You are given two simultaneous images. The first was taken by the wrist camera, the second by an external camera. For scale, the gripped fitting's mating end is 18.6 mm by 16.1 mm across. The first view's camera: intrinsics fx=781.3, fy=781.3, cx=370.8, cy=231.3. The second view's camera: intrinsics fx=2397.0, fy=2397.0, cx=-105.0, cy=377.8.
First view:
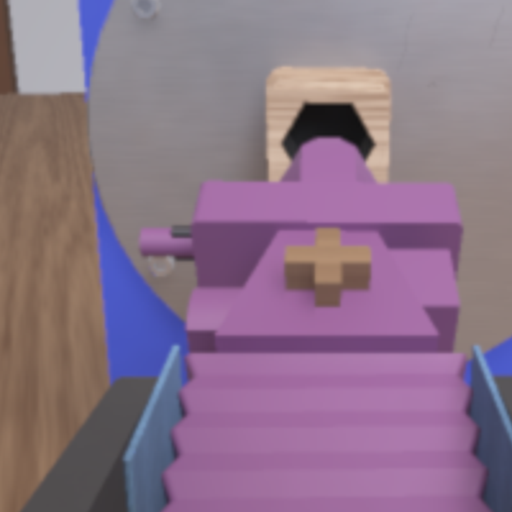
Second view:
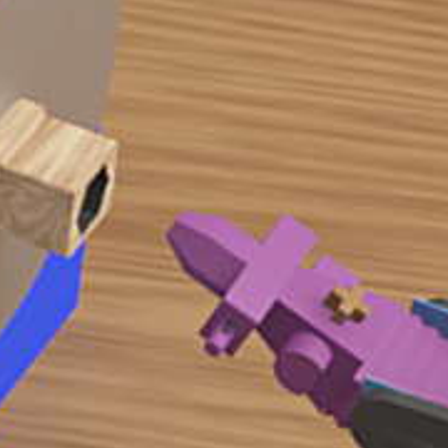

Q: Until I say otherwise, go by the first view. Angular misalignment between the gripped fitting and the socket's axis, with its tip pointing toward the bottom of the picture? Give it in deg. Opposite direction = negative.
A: -20
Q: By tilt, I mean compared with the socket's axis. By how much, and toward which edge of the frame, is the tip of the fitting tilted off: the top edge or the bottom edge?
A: 20° toward the top edge
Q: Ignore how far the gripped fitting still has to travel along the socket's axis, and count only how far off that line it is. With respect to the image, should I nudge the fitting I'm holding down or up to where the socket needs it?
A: down
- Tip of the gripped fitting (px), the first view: (328, 154)
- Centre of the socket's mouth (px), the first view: (328, 144)
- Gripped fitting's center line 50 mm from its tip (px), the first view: (327, 338)
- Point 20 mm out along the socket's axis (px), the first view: (328, 162)
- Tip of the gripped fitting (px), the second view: (173, 223)
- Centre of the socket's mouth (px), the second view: (92, 200)
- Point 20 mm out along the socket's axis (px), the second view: (159, 225)
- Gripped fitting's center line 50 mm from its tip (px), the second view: (325, 332)
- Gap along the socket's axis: 0.0239 m
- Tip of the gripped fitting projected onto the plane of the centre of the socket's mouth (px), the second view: (93, 193)
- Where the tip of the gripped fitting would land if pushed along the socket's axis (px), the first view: (328, 133)
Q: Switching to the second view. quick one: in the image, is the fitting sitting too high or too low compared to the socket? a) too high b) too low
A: a
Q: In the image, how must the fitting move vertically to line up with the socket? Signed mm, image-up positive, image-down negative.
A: -1.9 mm
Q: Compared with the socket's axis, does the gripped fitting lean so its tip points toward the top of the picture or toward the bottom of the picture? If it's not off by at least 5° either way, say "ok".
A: Up
